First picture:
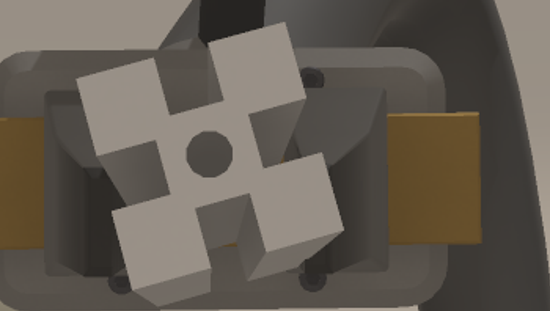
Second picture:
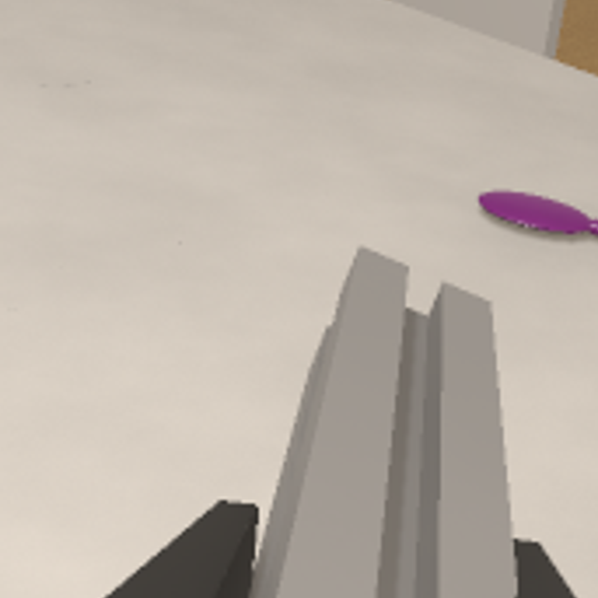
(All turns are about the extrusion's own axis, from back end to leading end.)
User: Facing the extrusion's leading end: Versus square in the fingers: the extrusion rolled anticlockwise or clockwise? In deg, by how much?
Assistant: 15° anticlockwise

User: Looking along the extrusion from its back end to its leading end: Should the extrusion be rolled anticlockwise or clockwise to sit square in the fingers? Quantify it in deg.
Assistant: 15° anticlockwise

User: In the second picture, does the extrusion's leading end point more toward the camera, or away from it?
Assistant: away

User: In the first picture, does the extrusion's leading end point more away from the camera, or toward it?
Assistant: toward

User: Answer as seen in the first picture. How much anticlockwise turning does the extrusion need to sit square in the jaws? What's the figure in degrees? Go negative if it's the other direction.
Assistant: -15
